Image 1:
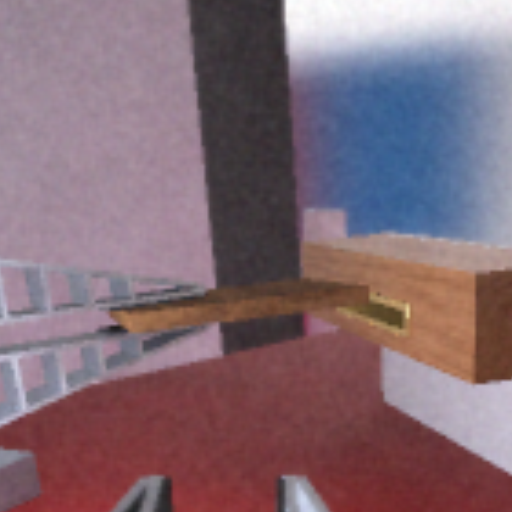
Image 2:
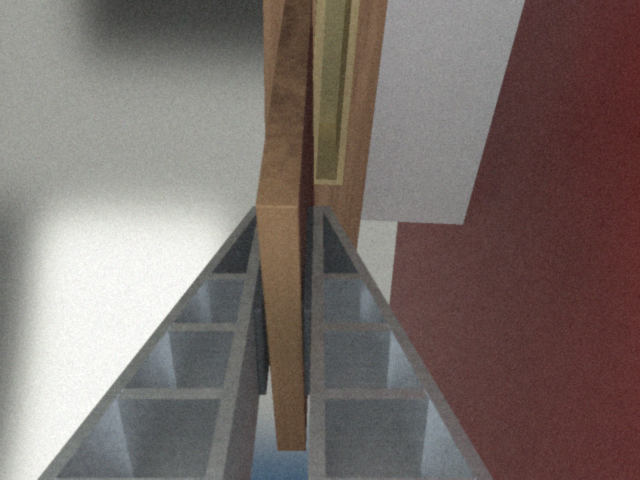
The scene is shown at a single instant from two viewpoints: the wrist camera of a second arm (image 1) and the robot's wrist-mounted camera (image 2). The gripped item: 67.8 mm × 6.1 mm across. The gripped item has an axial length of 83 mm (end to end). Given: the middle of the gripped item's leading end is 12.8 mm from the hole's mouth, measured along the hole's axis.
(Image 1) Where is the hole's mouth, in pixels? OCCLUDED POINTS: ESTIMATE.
(368, 308)

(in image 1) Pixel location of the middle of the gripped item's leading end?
(335, 289)

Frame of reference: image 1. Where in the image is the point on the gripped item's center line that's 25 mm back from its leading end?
(272, 297)

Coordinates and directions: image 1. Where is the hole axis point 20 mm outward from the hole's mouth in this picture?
(318, 314)

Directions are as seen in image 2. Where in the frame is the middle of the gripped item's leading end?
(302, 111)

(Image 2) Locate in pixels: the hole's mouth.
(332, 86)

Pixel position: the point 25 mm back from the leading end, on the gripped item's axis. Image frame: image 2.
(298, 164)

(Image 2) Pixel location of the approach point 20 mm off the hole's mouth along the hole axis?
(333, 125)

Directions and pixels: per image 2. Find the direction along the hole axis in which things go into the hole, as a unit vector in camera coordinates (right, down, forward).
[0.01, -0.69, 0.72]

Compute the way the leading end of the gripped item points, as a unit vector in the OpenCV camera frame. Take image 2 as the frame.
[0.02, -0.67, 0.74]

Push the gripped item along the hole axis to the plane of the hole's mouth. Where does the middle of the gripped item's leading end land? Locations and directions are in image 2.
(303, 87)

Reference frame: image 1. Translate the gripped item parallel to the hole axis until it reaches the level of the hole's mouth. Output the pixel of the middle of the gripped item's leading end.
(366, 286)

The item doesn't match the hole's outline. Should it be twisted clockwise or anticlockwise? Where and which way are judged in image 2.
clockwise

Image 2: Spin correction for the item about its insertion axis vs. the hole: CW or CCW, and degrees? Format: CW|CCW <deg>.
CW 3

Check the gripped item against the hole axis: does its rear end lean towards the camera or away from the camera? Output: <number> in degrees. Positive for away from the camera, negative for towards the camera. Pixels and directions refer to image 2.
-1

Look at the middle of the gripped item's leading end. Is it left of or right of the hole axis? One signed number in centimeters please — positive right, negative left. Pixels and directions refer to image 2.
-0.84

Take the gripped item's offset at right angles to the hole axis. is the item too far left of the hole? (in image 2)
yes
